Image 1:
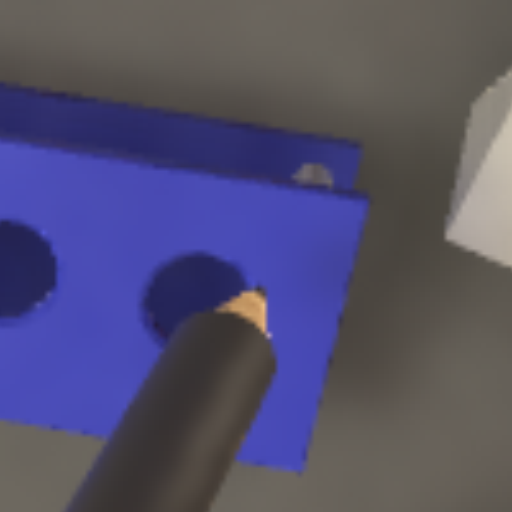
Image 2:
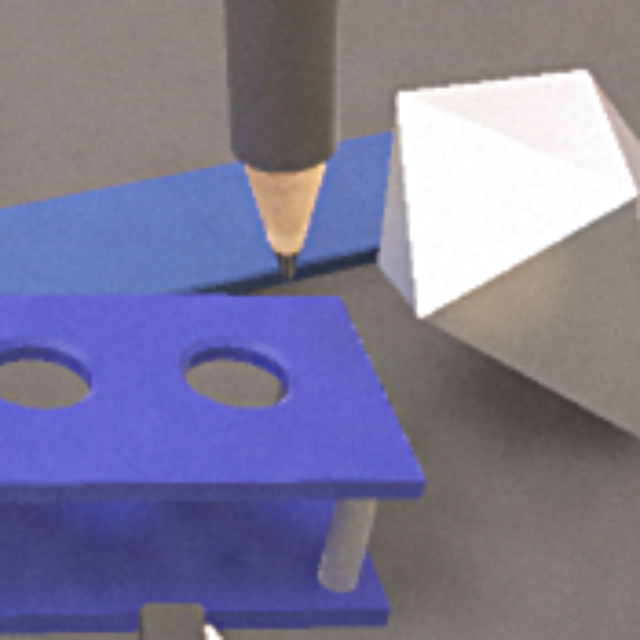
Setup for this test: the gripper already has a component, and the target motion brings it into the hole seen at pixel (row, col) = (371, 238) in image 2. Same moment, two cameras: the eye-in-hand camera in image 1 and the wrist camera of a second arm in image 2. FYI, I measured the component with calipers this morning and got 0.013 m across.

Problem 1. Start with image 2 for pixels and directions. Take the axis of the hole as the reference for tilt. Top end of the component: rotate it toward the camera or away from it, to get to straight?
Away
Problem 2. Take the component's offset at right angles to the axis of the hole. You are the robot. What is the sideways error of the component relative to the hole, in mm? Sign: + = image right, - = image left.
+4 mm
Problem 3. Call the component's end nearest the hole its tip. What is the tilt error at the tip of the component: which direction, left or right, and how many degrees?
Right, 10°
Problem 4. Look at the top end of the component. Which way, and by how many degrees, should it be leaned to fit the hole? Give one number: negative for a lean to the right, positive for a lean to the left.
-10°
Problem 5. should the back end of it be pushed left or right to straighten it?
right
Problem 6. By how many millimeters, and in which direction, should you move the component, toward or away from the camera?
9 mm toward the camera
